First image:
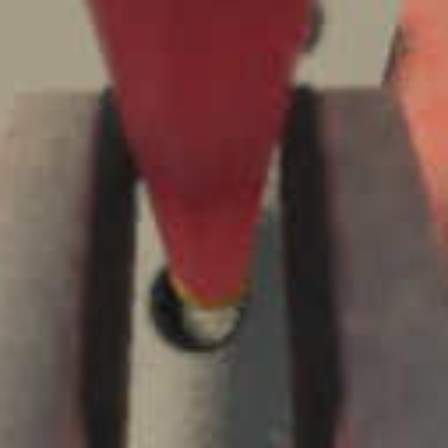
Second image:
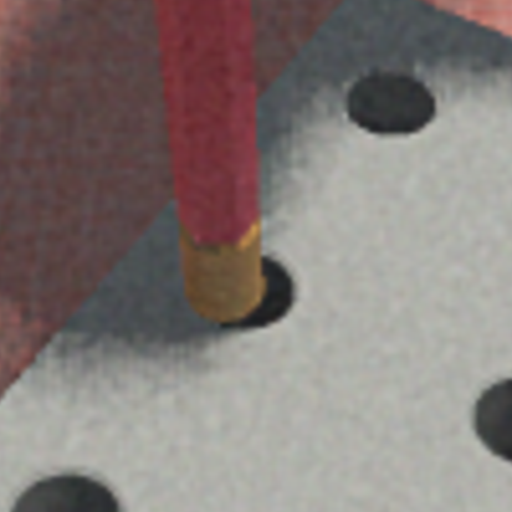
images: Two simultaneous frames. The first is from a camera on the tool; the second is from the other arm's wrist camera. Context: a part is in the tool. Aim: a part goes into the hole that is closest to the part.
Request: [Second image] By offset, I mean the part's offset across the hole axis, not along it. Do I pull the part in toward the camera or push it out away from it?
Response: Push it out away from the camera, 2.5 mm.
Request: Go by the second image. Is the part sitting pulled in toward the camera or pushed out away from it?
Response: Pulled in toward the camera, 2.5 mm.
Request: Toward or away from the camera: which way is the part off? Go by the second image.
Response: Toward the camera
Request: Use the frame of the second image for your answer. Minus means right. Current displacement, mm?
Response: 2.2 mm
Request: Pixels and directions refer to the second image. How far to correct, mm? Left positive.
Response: -2.2 mm
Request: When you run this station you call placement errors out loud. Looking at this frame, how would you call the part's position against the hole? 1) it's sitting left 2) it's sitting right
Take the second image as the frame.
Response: 1
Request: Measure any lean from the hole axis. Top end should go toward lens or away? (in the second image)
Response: away
